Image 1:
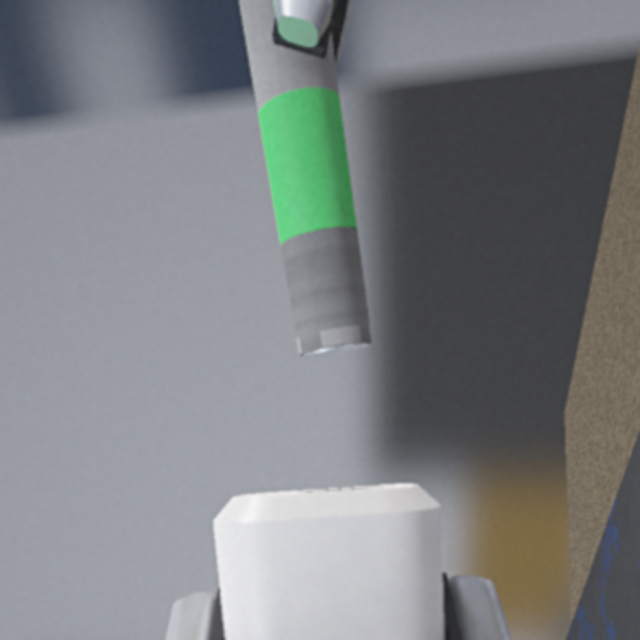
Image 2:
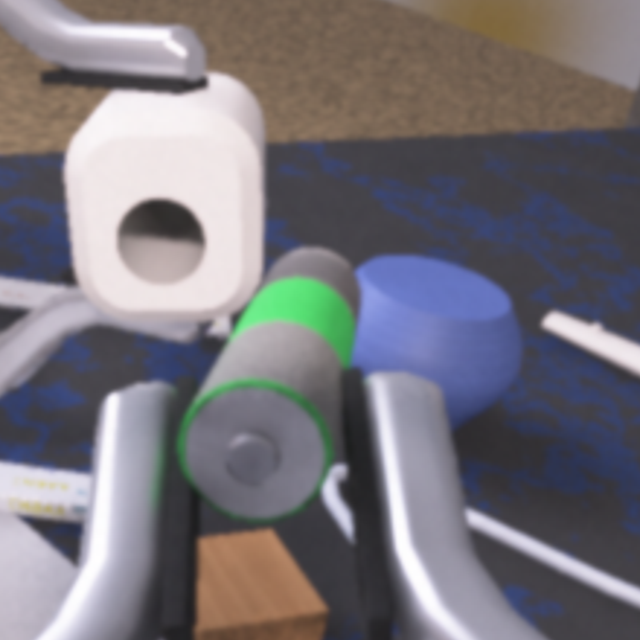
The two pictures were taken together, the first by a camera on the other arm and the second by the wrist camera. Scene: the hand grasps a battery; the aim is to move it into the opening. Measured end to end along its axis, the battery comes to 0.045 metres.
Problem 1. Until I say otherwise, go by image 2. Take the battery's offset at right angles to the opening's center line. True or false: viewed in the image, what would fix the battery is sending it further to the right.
False

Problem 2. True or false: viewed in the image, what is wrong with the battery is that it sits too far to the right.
True

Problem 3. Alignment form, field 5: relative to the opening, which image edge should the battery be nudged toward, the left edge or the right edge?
Left edge

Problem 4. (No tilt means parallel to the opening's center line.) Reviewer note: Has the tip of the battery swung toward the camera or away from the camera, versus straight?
The tip has swung 5° away from the camera.

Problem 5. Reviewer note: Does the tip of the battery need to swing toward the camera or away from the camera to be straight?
The tip needs to swing 5° toward the camera.

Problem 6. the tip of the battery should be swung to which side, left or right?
left

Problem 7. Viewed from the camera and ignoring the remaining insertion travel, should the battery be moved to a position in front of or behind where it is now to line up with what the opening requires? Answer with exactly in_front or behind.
behind

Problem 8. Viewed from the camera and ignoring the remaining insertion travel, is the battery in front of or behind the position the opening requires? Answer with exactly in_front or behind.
in_front

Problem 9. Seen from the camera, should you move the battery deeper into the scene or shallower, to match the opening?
Deeper
